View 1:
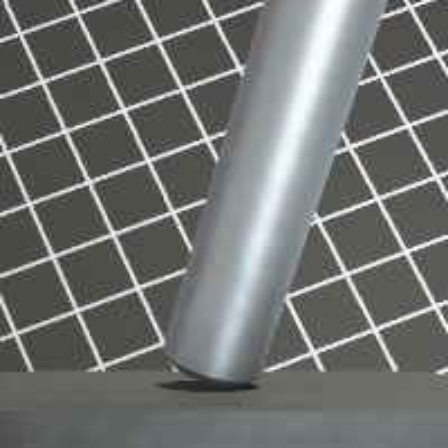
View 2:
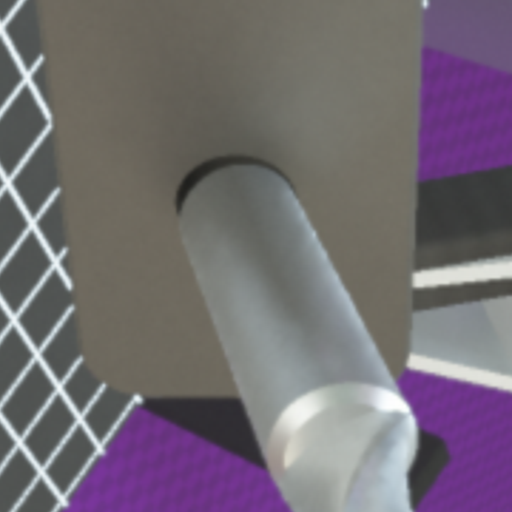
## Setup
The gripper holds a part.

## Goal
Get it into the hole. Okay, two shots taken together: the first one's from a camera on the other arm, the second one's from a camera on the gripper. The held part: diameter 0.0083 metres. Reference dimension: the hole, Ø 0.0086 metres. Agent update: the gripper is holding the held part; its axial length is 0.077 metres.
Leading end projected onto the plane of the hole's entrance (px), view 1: [208, 386]
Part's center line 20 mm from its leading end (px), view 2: [292, 338]
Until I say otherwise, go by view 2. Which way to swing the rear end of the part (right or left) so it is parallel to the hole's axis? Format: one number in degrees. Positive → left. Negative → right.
12
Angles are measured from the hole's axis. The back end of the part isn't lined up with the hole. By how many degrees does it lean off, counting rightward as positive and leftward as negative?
+12°
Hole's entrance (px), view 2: [235, 203]
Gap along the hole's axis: 1.3 mm
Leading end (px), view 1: [208, 370]
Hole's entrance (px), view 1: [207, 386]
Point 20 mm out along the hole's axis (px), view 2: [213, 390]
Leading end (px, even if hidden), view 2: [236, 214]
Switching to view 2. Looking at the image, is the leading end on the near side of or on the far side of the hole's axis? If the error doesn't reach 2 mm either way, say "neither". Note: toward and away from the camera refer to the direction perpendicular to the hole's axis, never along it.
neither
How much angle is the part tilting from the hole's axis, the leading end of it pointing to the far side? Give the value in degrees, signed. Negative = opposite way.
16
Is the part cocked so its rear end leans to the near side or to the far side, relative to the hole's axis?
Near side
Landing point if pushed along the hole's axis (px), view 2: [237, 203]
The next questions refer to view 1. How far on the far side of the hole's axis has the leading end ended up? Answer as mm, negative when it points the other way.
-0.1
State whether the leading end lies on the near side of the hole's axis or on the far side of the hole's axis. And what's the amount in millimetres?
0.1 mm to the near side
